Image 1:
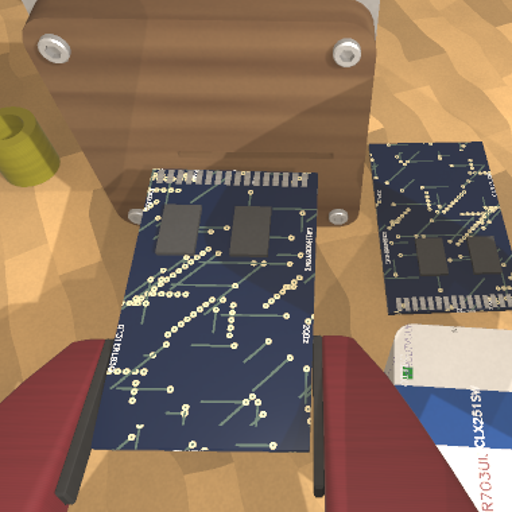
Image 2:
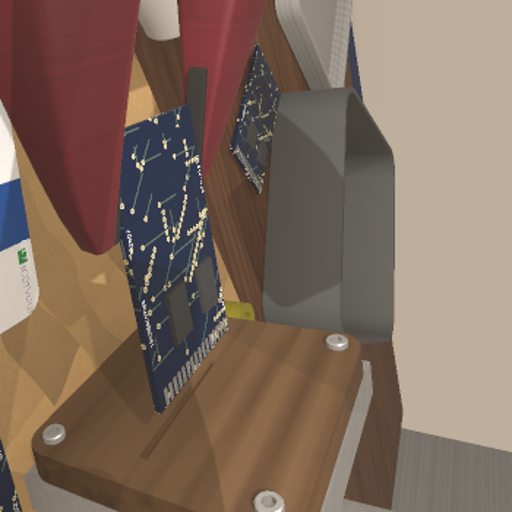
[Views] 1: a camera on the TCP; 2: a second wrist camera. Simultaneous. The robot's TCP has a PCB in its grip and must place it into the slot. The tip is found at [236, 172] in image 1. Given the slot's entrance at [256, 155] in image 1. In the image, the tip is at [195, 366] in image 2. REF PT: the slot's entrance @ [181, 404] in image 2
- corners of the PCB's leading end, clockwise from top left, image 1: [152, 167], [318, 172], [318, 177], [155, 172]
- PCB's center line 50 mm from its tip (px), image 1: [206, 407]
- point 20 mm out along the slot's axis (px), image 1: [250, 226]
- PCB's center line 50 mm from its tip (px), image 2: [154, 151]
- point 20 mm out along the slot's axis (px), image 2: [167, 325]
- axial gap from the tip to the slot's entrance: 8.3 mm
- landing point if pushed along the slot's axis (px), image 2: [201, 398]
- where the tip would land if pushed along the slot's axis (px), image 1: [239, 143]
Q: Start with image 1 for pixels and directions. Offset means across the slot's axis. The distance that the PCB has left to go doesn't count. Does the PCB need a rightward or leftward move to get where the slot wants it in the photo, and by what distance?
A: Rightward, 3.9 mm
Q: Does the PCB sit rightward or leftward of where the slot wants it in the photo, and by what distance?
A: Leftward, 3.9 mm
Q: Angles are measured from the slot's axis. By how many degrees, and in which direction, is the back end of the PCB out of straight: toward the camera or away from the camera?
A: 2°, away from the camera
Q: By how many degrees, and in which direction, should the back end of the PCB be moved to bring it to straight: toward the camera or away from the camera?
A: 2°, toward the camera
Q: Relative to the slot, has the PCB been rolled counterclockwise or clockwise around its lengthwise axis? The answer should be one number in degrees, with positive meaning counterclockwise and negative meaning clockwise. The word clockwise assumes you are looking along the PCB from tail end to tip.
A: 0
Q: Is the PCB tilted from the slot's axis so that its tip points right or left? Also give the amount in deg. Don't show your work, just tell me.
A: right, 1 degree
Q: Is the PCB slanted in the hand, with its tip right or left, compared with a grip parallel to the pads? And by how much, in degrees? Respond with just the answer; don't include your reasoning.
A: right, 2 degrees
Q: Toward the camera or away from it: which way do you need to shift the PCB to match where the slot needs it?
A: Away
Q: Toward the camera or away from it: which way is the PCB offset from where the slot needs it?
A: Toward
